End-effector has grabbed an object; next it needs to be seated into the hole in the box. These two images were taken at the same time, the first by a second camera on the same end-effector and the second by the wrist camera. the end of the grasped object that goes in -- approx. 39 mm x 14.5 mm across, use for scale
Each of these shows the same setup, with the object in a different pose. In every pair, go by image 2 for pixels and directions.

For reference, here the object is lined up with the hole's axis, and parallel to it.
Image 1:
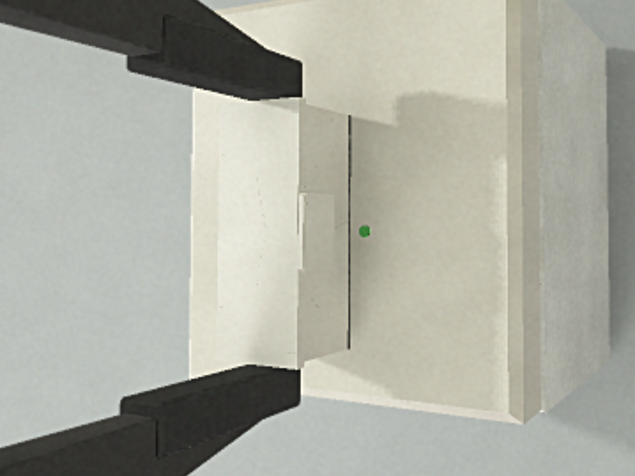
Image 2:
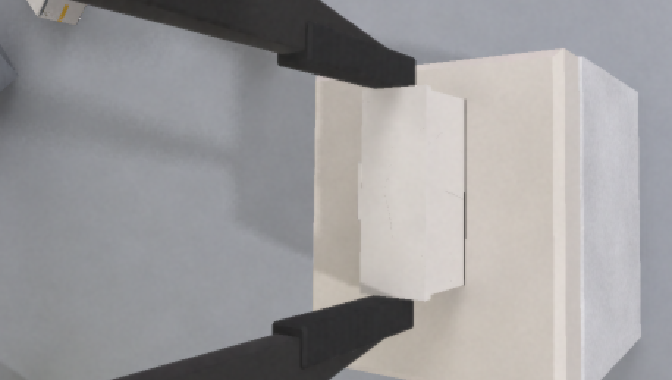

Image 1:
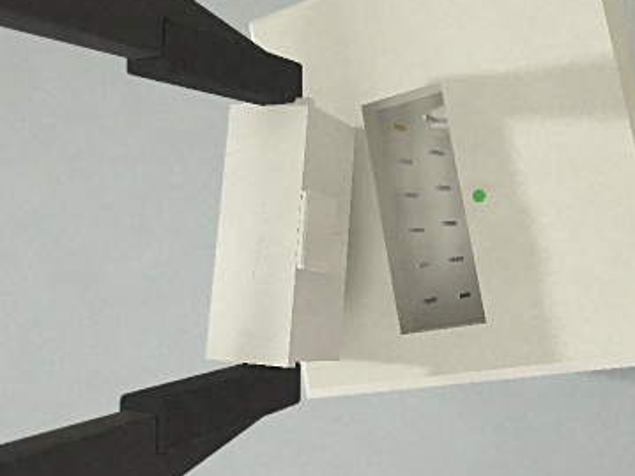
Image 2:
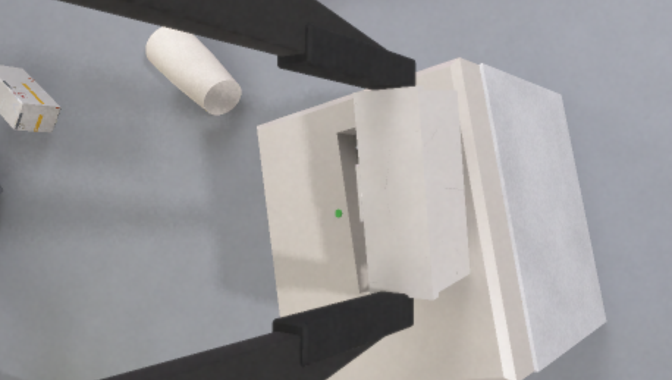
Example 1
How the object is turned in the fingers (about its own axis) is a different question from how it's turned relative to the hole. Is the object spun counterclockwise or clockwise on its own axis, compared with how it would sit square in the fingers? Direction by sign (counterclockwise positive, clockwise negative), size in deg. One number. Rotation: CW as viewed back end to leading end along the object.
0

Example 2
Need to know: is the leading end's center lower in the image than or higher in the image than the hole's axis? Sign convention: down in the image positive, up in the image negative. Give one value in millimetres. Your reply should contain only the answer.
-5.0

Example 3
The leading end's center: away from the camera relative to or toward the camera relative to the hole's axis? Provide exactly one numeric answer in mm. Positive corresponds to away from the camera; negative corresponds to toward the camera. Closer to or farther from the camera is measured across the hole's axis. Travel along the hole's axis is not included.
-19.1

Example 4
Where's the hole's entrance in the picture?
[372, 206]

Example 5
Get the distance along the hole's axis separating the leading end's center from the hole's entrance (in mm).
2.9 mm

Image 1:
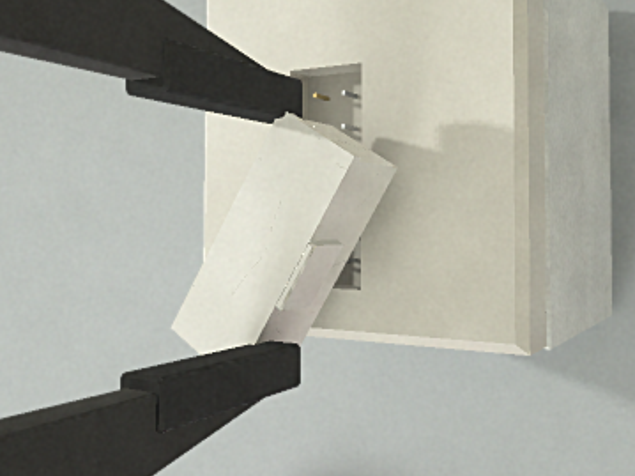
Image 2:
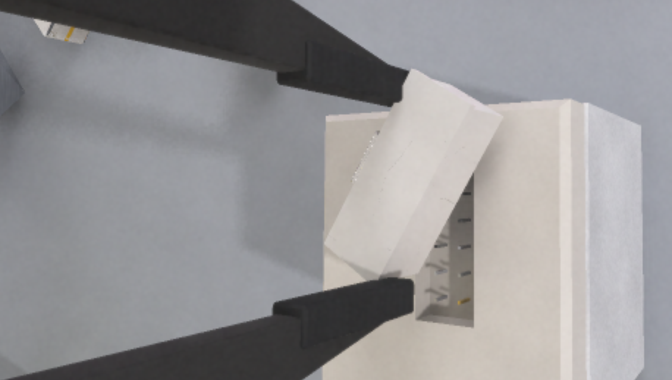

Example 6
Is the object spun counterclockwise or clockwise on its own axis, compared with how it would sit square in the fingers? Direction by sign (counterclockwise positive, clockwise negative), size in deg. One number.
-31

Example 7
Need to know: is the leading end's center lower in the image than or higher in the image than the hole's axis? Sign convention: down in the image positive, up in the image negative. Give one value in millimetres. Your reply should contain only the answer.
-12.0

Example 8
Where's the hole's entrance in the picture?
[444, 234]

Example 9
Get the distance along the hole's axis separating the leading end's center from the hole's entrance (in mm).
4.0 mm
